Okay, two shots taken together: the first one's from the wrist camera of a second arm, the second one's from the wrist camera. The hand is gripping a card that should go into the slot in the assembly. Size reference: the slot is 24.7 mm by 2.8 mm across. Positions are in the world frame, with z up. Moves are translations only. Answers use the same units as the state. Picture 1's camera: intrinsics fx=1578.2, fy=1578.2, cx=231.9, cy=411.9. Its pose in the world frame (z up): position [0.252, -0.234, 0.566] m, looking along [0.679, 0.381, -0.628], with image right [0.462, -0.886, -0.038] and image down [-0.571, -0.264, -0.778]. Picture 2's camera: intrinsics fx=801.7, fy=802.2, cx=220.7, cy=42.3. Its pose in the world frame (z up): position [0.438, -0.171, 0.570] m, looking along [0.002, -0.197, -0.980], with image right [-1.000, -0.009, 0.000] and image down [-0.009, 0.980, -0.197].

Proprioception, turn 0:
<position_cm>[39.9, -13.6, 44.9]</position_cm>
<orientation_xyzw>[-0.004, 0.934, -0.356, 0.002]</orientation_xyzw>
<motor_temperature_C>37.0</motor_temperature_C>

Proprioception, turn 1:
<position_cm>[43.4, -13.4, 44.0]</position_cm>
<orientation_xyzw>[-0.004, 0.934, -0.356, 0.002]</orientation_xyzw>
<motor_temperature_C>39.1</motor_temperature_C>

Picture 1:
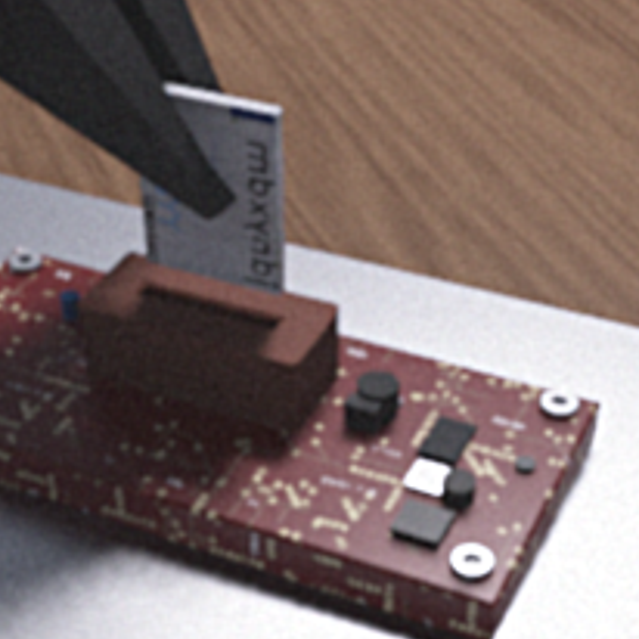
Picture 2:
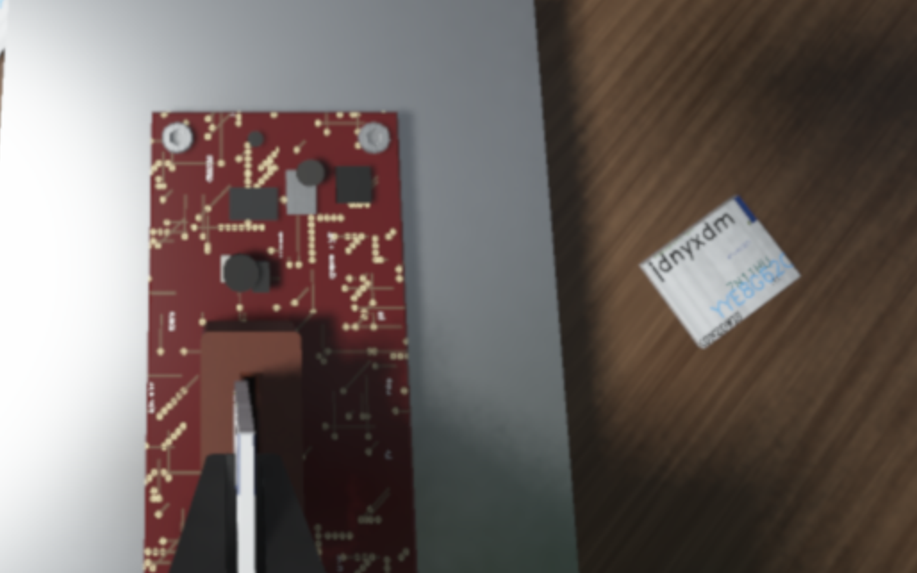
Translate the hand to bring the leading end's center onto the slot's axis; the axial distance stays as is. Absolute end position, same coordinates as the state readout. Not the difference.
[43.2, -13.4, 44.0]
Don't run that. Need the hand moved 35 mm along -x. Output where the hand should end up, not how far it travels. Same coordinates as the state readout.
[39.9, -13.4, 44.0]
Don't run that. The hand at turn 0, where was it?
[39.9, -13.6, 44.9]
